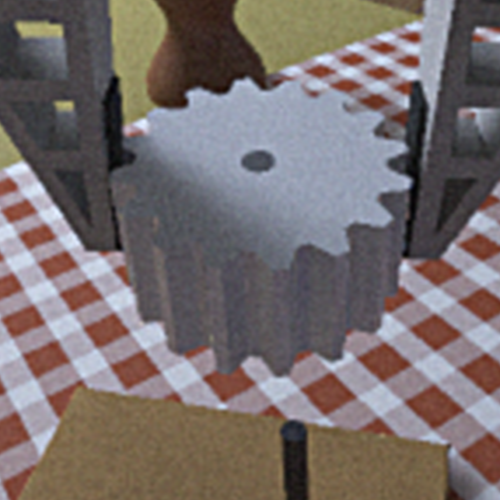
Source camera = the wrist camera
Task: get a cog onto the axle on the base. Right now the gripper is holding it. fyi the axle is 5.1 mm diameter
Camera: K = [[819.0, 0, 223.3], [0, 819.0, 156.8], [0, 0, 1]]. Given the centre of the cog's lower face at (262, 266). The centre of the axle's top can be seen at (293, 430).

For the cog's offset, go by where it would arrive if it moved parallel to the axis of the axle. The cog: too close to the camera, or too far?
Too far
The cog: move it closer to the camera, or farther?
Closer
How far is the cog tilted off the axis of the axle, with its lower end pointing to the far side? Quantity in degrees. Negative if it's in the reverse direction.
7
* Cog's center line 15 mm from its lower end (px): (260, 201)
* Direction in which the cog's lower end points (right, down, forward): [0.06, 0.78, 0.63]
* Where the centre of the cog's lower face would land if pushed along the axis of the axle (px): (272, 409)
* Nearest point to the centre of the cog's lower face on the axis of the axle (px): (286, 284)
